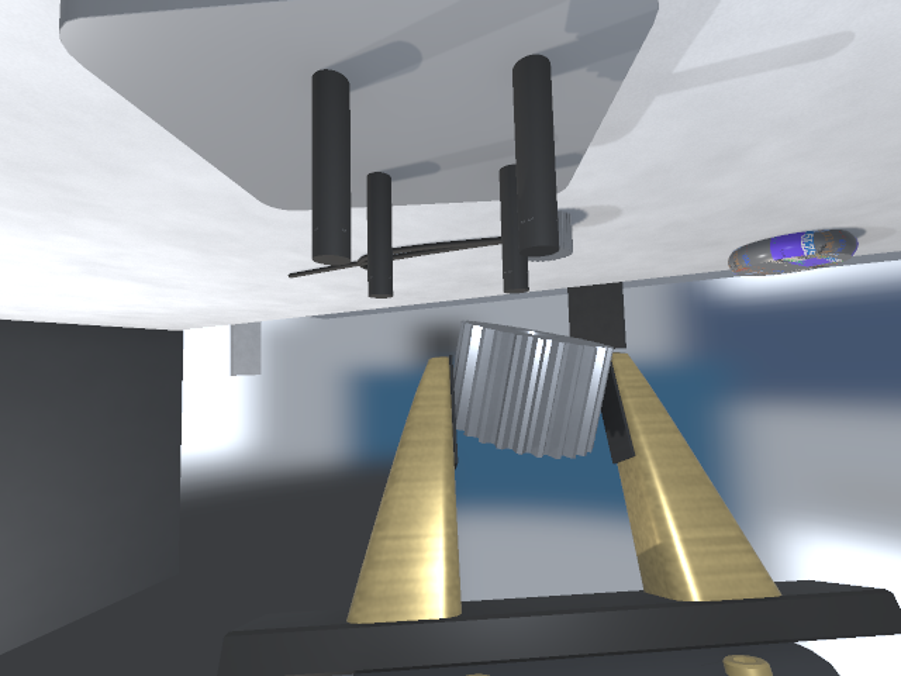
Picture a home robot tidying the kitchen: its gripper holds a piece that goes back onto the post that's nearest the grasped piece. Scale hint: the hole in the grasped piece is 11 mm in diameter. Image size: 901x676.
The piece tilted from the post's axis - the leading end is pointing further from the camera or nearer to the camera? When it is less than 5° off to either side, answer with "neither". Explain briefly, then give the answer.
If it were straight, the piece would be seen about 86° from end-on
It's seen about 93° from end-on
Its rear end leans 93 - 86 = 7° further from the camera, so its leading end points nearer to the camera
Final answer: Nearer
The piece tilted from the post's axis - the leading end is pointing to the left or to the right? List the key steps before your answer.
Leading end at (534, 333)
20 mm back along its center line: (518, 419)
If it were straight, that would be at (538, 423)
The difference has a component of 20.0 px to the left
At about 4.55 px/mm, that's 20.0 / 4.55 = 4.4 mm
Its rear end leans asin(4.4 / 20) = 13° that way, so its leading end points to the right
Final answer: Right
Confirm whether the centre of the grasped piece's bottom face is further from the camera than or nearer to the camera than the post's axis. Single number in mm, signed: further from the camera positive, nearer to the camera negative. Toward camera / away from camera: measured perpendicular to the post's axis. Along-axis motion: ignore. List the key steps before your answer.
Leading end at (534, 333), post at (539, 251)
Gap along the axis ≈ 19.1 mm
Pushed straight on, it lands at (531, 249)
Its miss has a component of 2.9 px nearer to the camera
Scale that way ≈ 1.23 px/mm
Offset = 2.9 / 1.23 = 2.4 mm
Final answer: -2.4
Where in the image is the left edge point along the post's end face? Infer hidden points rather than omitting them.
(519, 253)
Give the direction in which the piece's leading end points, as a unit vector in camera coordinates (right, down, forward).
[0.16, -0.98, -0.10]
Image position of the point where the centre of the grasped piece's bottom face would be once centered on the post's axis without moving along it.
(542, 333)
